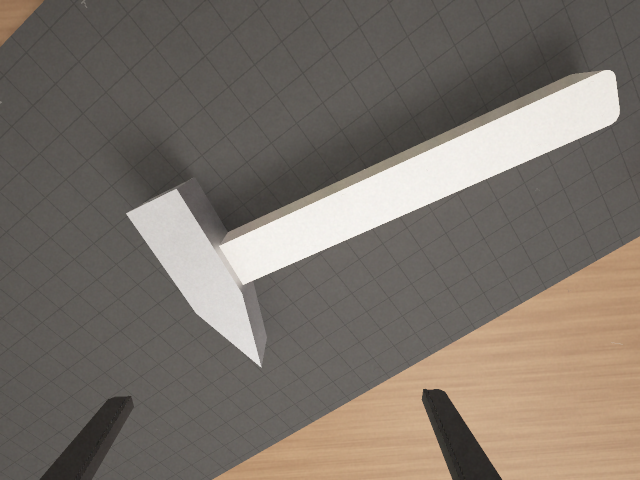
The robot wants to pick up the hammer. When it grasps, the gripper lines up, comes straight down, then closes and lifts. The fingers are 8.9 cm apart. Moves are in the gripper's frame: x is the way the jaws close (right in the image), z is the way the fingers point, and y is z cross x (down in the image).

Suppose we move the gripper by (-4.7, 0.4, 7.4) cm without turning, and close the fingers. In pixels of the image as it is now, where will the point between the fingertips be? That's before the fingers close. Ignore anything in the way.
(199, 290)

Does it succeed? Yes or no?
Yes

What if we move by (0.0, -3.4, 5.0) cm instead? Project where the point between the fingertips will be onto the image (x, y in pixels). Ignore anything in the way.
(285, 237)

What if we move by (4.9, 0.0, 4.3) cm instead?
(402, 316)
